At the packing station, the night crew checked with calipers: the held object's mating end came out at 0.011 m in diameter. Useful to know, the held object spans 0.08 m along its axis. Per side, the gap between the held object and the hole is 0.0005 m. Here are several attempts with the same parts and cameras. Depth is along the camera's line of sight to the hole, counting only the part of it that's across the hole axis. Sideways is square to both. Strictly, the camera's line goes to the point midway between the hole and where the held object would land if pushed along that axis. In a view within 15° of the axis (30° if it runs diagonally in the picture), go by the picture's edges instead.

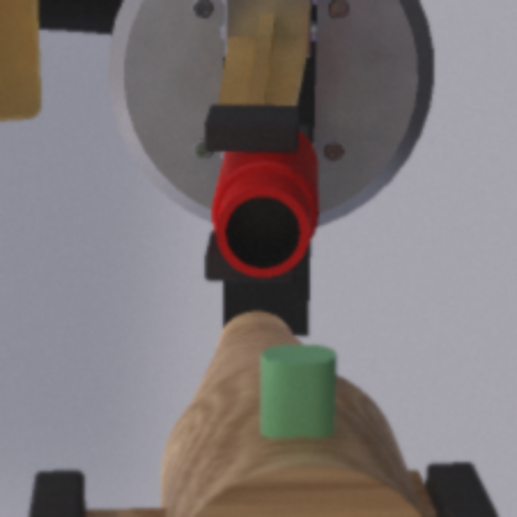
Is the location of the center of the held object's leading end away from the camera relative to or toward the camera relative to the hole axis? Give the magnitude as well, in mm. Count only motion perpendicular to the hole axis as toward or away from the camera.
Away, 7.7 mm
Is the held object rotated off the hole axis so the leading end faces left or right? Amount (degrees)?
Left, 6 degrees
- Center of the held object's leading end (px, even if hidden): [255, 346]
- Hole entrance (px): [262, 232]
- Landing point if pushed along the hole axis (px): [262, 279]

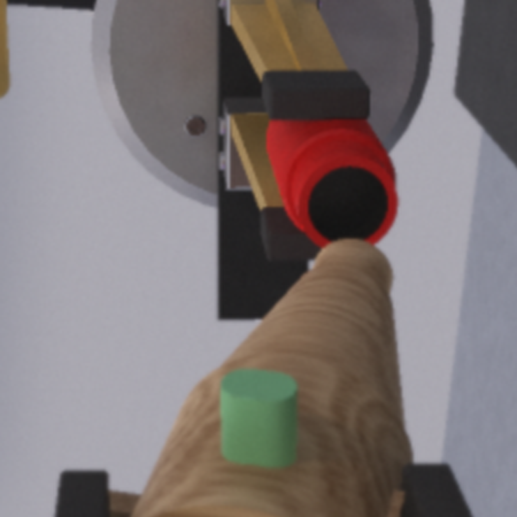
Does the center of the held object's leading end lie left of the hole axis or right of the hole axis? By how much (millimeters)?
Left, 3.0 mm
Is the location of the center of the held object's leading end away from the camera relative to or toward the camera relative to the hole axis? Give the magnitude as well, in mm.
Away, 3.0 mm
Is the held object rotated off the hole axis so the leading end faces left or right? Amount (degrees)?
Right, 20 degrees
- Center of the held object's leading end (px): [353, 272]
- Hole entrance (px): [348, 205]
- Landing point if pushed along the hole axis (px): [337, 232]

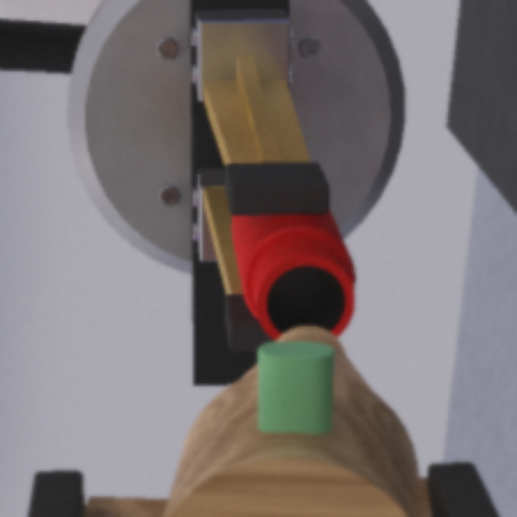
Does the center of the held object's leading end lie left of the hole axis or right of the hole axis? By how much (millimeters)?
Left, 2.0 mm
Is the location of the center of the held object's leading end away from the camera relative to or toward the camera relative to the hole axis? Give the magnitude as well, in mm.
Away, 3.9 mm
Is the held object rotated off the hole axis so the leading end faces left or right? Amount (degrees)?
Right, 7 degrees
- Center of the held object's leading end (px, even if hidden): [308, 361]
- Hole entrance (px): [305, 303]
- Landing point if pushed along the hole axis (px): [299, 330]

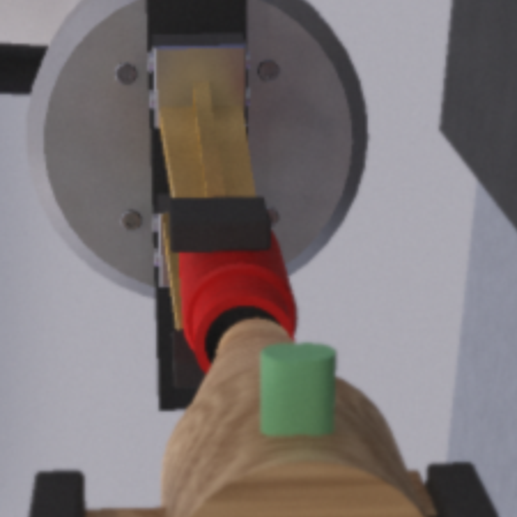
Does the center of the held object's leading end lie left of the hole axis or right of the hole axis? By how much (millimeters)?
Right, 1.3 mm
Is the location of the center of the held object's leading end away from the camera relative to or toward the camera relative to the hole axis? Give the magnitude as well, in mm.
Toward, 1.0 mm
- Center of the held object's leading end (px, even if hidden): [255, 354]
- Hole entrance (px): [244, 343]
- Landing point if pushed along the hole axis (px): [252, 335]

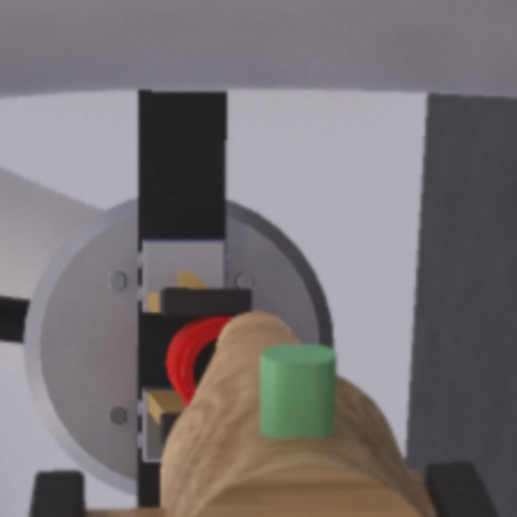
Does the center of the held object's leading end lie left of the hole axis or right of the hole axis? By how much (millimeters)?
Right, 1.4 mm
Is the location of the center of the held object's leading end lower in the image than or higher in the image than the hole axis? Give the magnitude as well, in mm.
Higher, 5.0 mm
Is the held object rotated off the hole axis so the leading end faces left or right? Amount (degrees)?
Right, 1 degree
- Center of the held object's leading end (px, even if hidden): [255, 346]
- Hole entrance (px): [229, 372]
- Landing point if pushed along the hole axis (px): [238, 341]

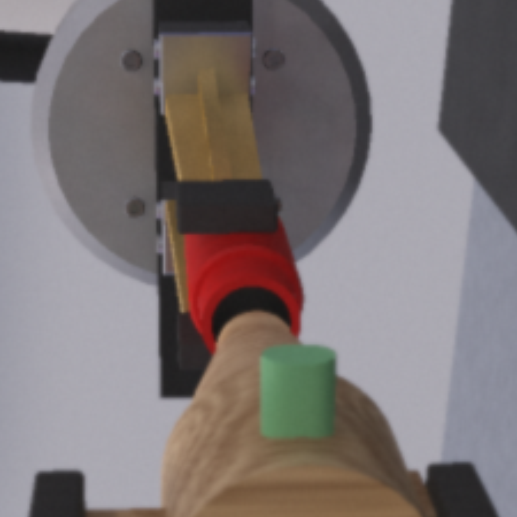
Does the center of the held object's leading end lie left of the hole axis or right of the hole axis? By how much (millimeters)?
0.0 mm
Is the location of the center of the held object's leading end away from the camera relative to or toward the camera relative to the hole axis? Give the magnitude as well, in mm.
0.0 mm
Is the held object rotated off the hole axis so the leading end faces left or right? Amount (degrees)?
0 degrees
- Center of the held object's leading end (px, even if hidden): [255, 346]
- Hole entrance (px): [251, 324]
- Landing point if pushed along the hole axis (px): [251, 324]

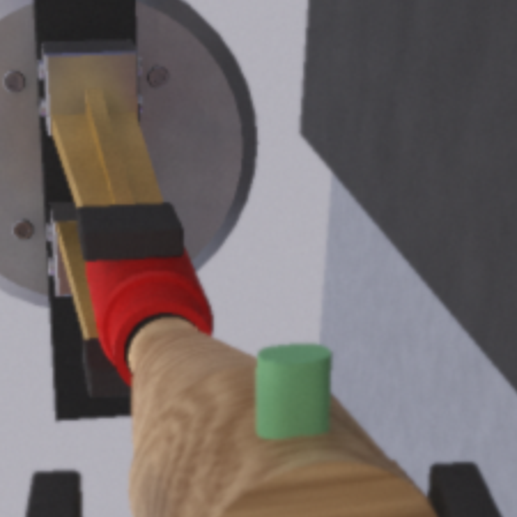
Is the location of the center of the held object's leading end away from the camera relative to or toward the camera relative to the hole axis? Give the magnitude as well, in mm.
Toward, 2.8 mm
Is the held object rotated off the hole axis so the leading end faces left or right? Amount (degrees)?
Left, 6 degrees
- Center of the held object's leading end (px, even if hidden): [166, 353]
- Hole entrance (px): [164, 350]
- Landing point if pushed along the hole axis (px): [160, 333]
